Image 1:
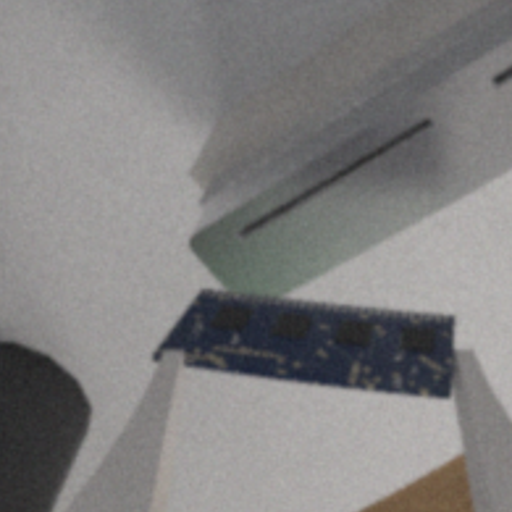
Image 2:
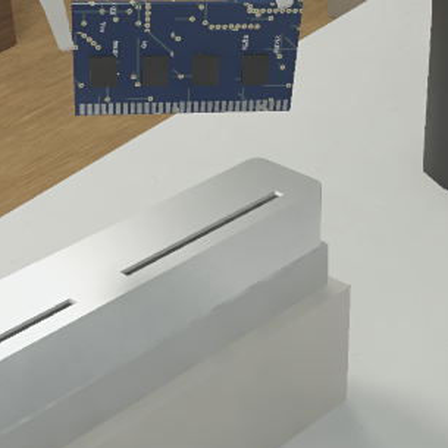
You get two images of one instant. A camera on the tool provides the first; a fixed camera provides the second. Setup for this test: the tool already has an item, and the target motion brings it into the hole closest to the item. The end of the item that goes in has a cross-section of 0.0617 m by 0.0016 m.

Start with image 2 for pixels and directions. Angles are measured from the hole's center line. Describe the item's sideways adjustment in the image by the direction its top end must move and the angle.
Left, 5°

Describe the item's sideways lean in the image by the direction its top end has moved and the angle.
Right, 5°

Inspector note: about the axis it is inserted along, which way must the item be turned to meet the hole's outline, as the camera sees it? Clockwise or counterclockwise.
counterclockwise

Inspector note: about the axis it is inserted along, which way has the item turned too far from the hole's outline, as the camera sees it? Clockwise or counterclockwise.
clockwise

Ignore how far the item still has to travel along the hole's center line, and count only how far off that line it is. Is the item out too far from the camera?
Yes

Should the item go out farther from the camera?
No

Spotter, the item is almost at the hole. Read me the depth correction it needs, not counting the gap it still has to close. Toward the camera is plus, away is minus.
+17.0 mm

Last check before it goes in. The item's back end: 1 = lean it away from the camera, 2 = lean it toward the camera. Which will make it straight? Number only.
1

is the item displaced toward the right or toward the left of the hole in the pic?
toward the left
